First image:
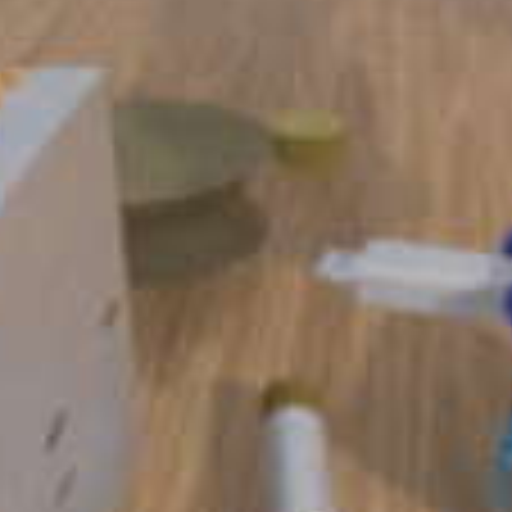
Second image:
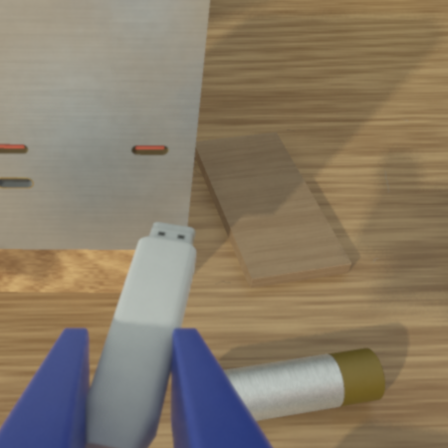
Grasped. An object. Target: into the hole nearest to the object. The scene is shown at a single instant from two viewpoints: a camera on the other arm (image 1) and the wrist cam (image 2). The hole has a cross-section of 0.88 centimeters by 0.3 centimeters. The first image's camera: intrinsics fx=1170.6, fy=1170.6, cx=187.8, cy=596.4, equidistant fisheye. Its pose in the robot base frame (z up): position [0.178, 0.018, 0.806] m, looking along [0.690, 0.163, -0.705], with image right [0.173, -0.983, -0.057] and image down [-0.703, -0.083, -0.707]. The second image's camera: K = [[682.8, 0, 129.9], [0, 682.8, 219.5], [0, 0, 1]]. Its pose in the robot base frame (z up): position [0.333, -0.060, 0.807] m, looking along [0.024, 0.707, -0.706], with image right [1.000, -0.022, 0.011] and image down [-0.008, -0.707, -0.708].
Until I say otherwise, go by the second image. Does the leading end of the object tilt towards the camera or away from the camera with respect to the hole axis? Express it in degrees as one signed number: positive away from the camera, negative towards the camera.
5
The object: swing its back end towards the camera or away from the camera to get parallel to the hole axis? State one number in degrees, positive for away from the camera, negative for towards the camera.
5
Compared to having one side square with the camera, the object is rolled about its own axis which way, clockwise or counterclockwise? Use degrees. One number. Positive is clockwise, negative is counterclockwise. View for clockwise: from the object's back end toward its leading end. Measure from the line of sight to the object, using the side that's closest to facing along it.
-9
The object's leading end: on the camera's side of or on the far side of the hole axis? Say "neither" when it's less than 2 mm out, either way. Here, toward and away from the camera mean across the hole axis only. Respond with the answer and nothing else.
Camera's side
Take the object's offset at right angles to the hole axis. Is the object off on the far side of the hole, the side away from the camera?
No
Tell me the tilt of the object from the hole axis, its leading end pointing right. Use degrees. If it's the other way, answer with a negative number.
13
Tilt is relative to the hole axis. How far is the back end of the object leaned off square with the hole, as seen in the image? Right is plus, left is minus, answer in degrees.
-13°
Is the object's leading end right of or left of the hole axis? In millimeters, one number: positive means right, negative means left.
4.3
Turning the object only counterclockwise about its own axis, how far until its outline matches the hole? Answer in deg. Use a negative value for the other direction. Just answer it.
-1
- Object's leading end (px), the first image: x=322, y=265
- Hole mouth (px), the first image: x=111, y=313
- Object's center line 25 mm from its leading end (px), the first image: x=475, y=286
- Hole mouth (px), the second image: x=150, y=150
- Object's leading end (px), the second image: x=174, y=228
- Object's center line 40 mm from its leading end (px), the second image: x=124, y=406
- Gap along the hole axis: 34.8 mm
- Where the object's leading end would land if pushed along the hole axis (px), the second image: x=167, y=118
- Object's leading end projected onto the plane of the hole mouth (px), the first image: x=111, y=255
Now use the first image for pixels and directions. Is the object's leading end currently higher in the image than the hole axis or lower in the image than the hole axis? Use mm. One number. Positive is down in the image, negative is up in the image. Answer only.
-9.9
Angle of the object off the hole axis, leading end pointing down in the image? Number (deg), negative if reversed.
-4
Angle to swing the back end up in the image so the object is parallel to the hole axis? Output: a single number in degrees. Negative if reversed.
4
